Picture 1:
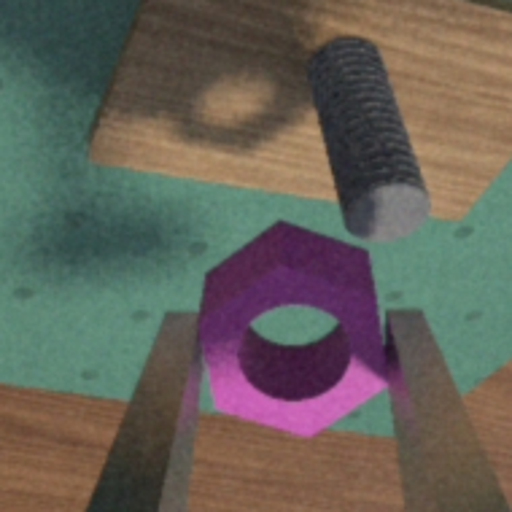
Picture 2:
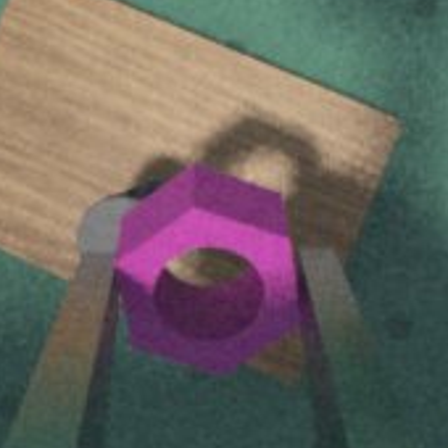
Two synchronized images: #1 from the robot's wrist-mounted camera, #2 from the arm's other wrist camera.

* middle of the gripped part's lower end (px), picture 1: (293, 301)
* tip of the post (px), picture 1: (388, 215)
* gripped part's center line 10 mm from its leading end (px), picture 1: (294, 331)
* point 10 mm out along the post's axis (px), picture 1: (399, 254)
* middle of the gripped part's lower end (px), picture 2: (208, 243)
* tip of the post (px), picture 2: (117, 239)
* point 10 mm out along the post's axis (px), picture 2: (105, 246)
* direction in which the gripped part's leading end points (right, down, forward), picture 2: [-0.04, -0.31, 0.95]
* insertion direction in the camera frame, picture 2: [0.10, 0.11, 0.99]
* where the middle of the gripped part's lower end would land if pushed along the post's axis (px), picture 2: (218, 232)
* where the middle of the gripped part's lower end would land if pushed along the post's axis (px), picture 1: (282, 234)
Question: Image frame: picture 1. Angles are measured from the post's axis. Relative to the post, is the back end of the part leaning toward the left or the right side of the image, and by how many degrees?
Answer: Toward the left side, 3.2 degrees
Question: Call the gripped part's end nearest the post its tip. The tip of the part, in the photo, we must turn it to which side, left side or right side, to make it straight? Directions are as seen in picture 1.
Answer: left
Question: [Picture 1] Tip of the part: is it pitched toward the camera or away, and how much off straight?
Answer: Away, 25.9°
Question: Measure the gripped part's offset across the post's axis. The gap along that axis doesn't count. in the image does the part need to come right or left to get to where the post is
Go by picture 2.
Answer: left
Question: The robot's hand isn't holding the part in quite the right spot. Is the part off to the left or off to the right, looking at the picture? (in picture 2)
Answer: It's off to the right.
